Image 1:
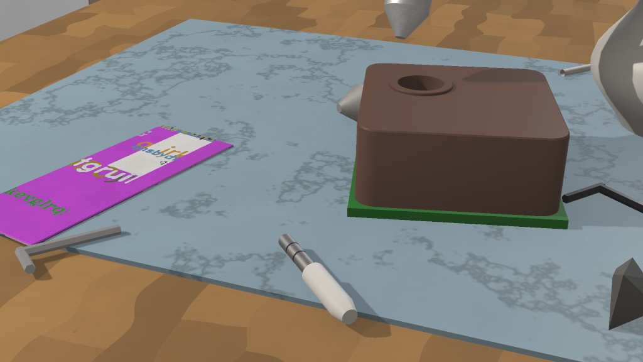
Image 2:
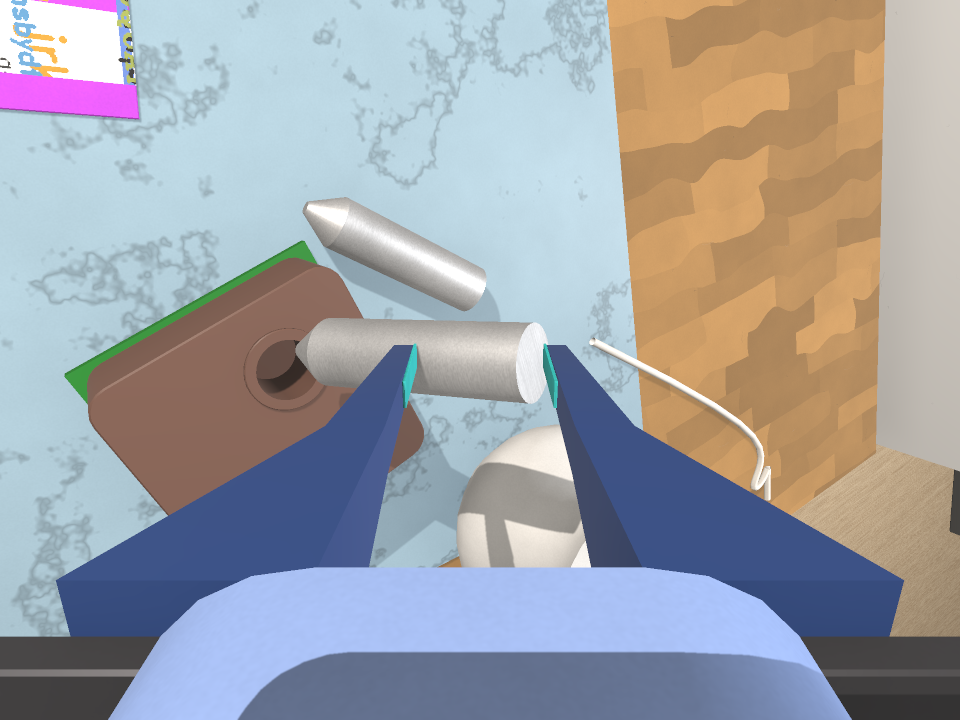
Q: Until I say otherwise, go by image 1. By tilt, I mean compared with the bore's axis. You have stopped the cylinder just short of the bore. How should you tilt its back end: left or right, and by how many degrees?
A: Left, 8.6°
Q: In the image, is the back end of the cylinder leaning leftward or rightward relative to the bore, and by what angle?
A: Rightward, 8.6°
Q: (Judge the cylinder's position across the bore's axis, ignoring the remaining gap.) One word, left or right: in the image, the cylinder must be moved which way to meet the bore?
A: right
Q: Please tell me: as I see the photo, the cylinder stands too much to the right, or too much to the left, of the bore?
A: Too much to the left
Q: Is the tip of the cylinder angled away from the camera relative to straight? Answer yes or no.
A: no
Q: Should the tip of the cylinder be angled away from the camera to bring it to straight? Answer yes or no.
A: yes
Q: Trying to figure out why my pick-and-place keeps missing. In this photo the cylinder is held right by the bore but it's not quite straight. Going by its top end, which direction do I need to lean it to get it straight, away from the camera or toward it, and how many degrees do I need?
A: Toward the camera, 30.0°
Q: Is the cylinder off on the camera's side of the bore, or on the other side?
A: the other side
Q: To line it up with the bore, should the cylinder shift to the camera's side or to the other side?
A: the camera's side
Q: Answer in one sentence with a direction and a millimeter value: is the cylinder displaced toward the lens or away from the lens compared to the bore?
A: It is displaced 5.2 mm away from the lens.
